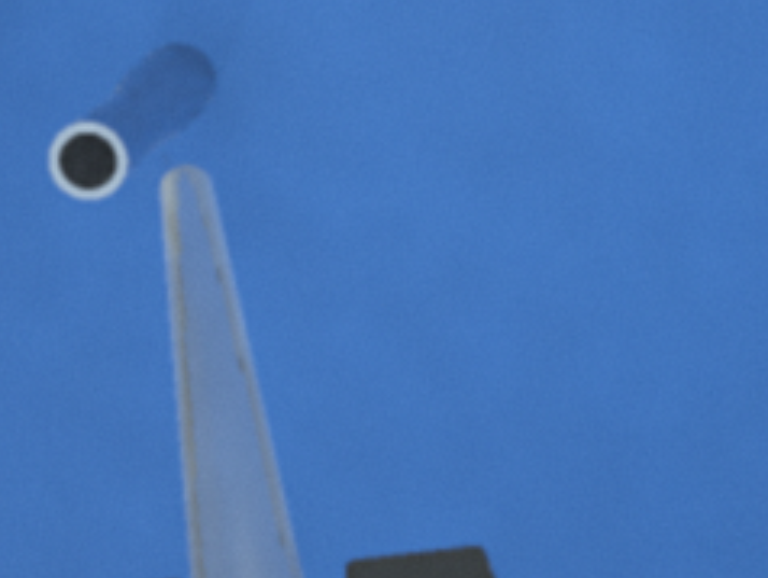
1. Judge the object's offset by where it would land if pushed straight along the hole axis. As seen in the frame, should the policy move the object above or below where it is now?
Above
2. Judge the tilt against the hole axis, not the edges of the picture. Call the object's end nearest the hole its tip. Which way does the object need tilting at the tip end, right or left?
Right
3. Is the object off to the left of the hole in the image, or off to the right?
It's off to the right.
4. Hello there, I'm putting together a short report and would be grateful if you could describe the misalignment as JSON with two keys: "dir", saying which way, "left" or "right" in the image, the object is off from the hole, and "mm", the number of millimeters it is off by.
{"dir": "right", "mm": 15.9}
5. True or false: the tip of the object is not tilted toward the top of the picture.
False
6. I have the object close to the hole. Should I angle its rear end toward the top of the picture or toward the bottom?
Top
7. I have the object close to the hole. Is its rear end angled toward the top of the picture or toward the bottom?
Bottom
